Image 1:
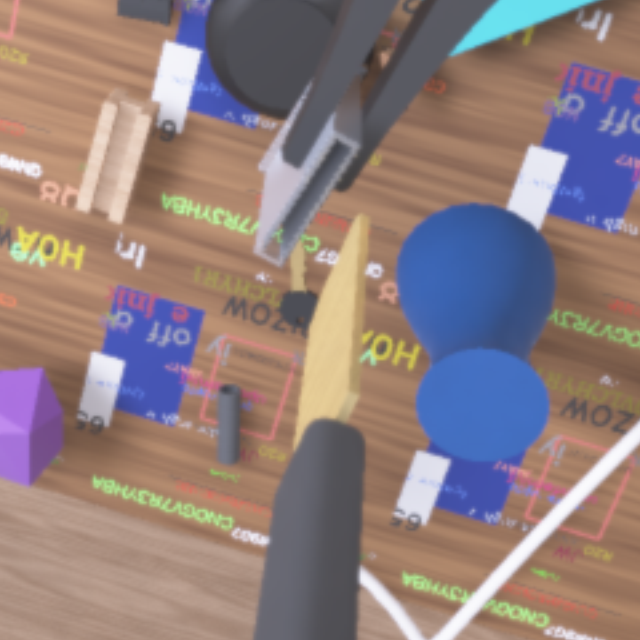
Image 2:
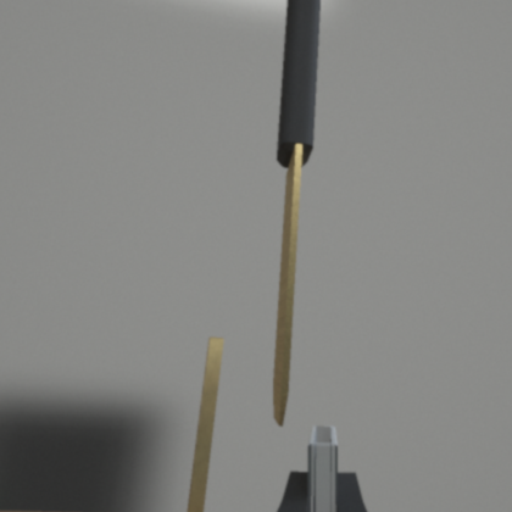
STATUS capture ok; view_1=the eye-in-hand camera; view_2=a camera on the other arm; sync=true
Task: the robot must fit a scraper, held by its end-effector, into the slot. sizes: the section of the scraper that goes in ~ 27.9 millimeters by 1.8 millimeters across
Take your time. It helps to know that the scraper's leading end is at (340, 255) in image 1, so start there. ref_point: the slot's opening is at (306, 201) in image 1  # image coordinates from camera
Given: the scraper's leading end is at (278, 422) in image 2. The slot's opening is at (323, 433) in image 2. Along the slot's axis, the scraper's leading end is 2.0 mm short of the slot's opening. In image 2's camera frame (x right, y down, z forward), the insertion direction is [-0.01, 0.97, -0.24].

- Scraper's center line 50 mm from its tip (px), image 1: (327, 385)
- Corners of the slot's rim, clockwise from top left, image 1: (336, 138), (353, 148), (278, 261), (262, 252)
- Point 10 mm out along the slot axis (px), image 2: (323, 392)
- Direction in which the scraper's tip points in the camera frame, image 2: [-0.05, 0.97, -0.25]
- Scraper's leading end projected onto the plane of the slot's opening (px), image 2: (277, 429)
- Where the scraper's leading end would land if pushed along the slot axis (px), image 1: (340, 251)
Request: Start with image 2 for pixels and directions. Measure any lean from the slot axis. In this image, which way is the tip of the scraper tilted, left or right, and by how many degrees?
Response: Left, 2 degrees
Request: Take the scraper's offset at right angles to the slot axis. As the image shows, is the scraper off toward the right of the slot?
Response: No
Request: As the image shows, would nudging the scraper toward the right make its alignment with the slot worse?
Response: No
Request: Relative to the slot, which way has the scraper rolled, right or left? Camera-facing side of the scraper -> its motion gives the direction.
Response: Right
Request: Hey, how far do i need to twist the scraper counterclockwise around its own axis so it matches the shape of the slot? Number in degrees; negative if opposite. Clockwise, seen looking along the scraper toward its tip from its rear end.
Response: -9
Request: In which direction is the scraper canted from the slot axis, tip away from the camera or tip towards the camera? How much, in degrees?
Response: 0°
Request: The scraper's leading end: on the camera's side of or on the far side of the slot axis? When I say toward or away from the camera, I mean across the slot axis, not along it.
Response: Far side
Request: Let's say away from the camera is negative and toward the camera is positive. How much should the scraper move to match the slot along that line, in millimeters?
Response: +6.7 mm
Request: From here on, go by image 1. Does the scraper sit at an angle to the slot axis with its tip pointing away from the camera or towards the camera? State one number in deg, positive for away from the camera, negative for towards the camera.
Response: 1
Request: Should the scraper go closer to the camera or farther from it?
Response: Closer
